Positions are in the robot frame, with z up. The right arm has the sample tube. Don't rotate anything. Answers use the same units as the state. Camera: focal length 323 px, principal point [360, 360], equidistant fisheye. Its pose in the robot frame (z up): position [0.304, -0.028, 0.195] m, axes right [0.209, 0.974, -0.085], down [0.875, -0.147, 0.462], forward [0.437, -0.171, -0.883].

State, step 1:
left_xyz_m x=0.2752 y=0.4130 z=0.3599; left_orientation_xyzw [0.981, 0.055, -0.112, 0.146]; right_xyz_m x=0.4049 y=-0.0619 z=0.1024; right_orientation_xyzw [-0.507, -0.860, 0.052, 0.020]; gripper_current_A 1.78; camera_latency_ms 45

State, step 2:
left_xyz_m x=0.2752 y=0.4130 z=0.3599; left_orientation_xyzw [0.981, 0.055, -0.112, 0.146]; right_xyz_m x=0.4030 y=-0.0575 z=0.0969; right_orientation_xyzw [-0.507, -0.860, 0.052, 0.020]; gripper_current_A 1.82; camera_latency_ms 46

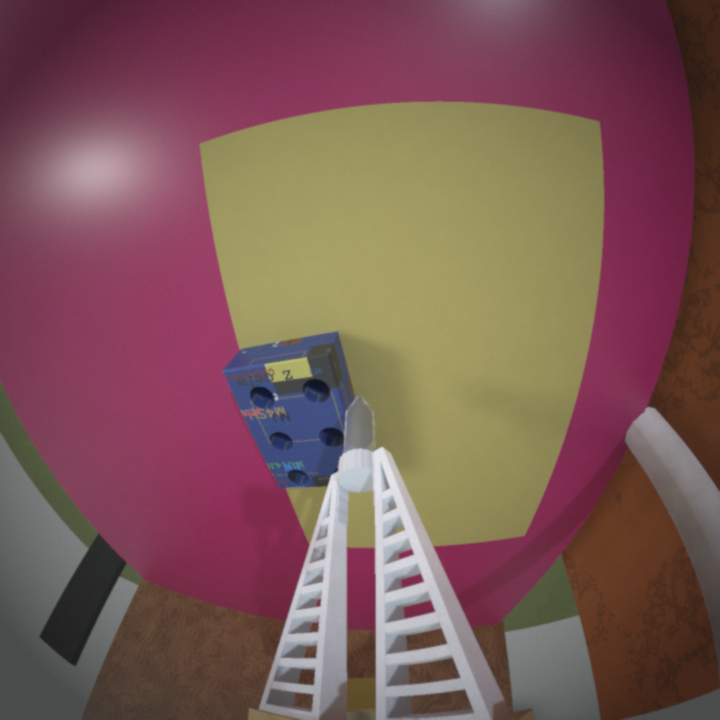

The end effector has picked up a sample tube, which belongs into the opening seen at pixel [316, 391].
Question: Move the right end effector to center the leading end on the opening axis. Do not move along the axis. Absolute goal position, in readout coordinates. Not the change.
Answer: x=0.4048 y=-0.0866 z=0.0969
